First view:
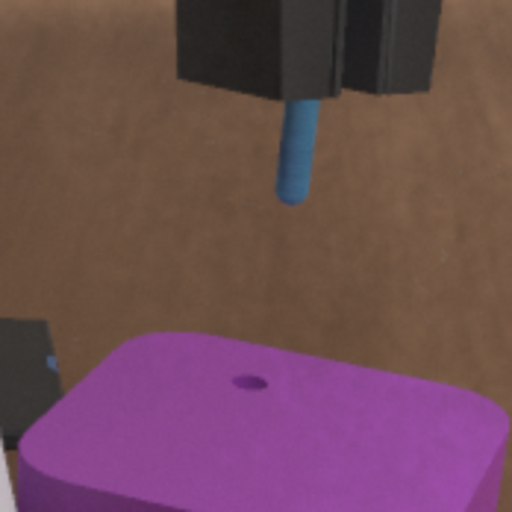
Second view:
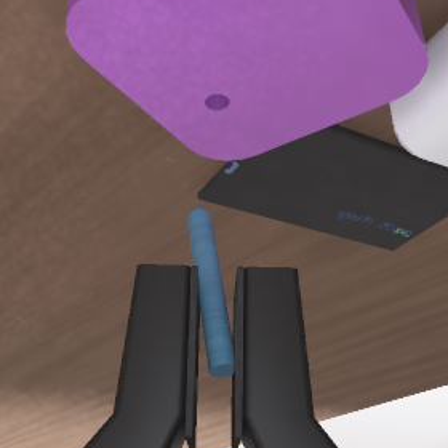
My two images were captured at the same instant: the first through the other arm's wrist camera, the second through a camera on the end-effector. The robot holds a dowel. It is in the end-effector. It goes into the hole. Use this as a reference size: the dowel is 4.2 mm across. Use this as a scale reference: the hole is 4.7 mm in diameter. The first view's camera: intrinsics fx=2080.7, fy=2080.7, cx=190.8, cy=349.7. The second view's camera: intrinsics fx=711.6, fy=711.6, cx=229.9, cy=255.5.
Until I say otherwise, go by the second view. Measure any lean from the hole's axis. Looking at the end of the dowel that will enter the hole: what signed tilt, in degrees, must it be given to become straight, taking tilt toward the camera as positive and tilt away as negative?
8°
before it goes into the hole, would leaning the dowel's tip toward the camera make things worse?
no
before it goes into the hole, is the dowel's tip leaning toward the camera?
no
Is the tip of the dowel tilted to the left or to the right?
The tip is tilted to the left.
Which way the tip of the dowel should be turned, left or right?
It should be turned to the right.
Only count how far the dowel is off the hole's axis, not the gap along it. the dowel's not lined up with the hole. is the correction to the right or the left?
to the right
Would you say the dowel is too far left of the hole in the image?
Yes
